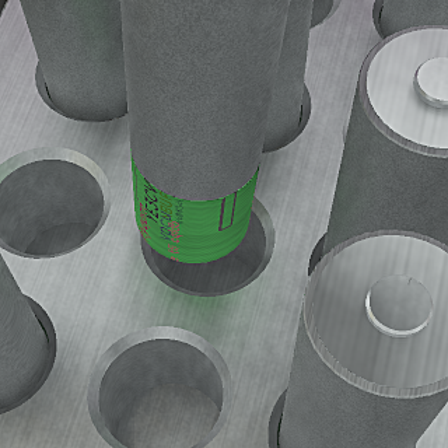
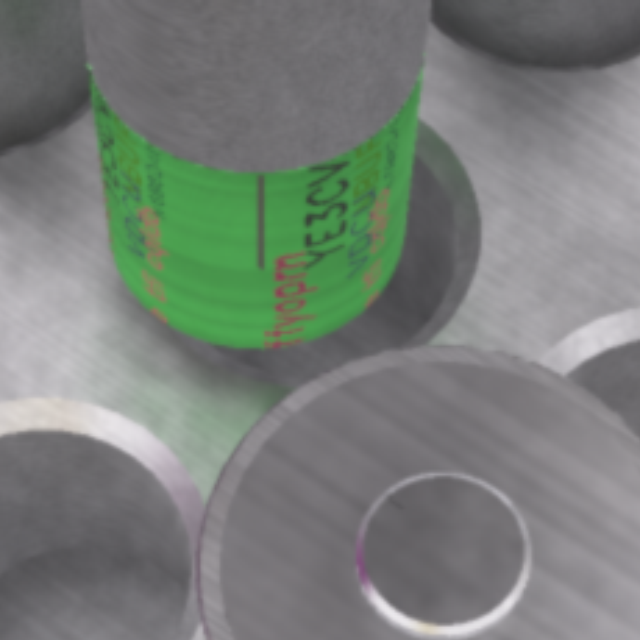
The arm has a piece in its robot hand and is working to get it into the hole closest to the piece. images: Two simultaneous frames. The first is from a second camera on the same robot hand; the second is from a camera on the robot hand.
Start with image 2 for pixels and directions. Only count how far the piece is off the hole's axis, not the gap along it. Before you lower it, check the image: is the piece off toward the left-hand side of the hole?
Yes
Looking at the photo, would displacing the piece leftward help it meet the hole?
No
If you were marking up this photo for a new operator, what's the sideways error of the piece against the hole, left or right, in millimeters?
Left, 3.7 mm
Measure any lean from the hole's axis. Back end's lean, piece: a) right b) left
a
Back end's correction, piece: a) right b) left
b
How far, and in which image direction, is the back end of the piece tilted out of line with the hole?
3° to the right
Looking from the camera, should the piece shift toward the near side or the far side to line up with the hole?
Far side
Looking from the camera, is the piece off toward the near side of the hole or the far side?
Near side
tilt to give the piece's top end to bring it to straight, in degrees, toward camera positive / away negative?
+4°
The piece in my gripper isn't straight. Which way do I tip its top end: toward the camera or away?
Toward the camera.
